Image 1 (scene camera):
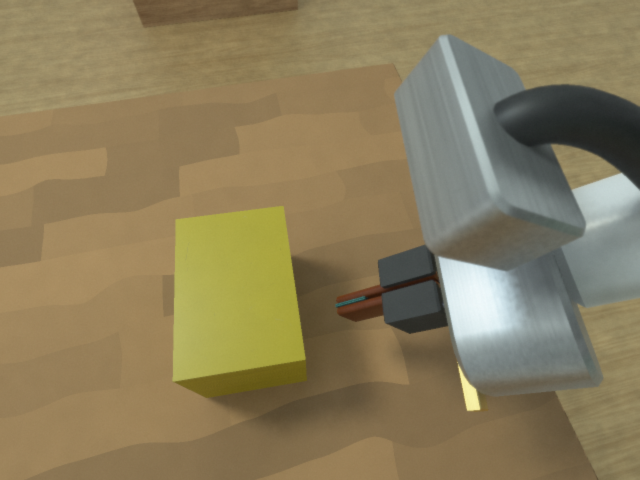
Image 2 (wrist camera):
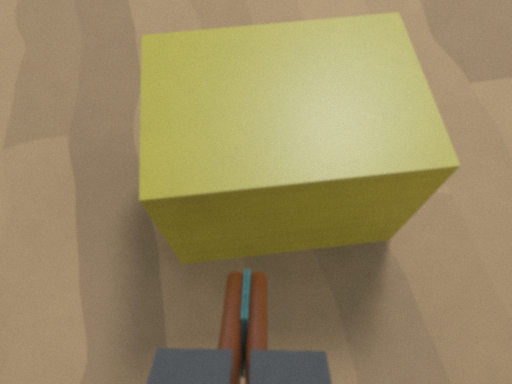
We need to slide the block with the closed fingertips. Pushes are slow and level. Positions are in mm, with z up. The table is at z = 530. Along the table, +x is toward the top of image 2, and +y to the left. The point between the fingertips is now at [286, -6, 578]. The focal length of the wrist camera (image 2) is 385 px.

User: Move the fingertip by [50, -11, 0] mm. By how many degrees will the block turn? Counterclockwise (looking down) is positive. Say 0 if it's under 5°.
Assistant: 0

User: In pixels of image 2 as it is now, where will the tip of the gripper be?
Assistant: [281, 145]

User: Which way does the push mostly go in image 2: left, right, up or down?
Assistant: up

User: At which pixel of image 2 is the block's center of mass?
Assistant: [280, 149]

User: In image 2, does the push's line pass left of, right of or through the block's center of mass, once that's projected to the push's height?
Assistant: Through it

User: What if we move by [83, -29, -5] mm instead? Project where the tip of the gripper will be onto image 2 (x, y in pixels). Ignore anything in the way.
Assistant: [326, 77]

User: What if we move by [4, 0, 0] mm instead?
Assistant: [247, 283]
